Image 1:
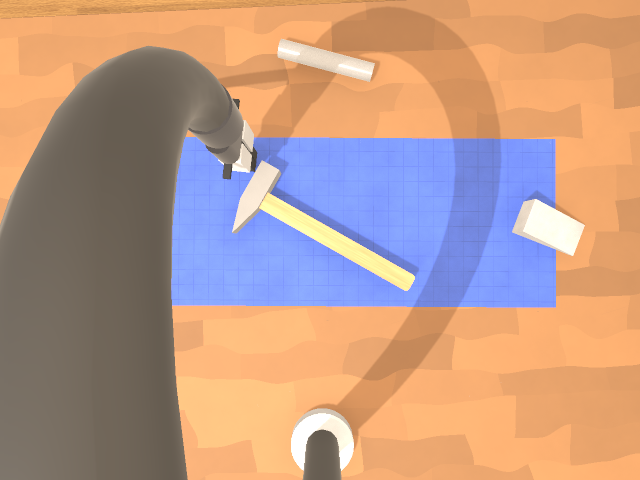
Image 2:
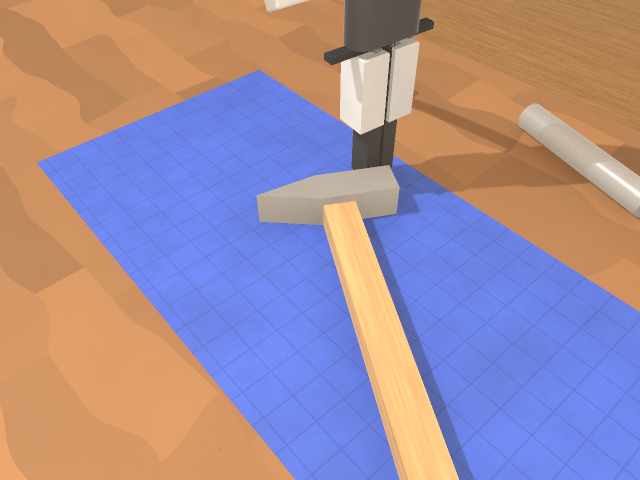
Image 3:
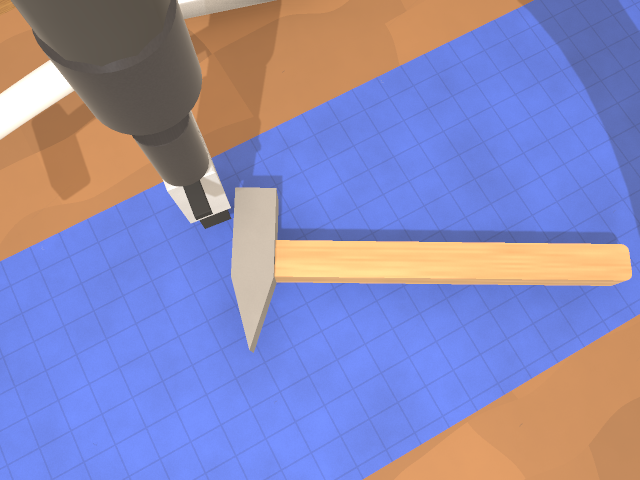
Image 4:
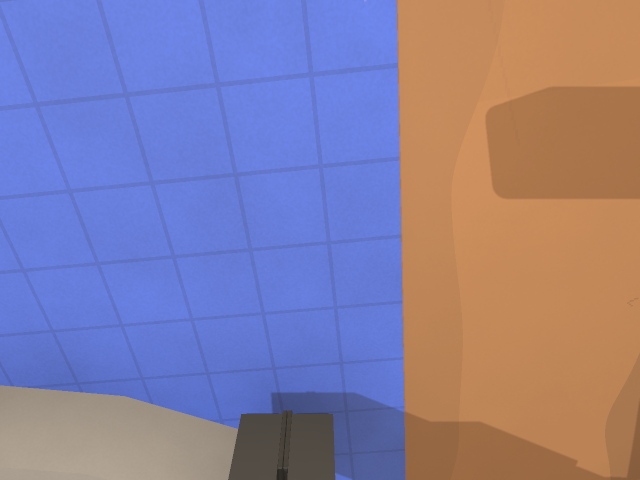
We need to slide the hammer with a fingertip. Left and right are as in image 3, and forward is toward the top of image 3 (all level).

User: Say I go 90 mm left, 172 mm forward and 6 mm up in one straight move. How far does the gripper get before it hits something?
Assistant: All the way
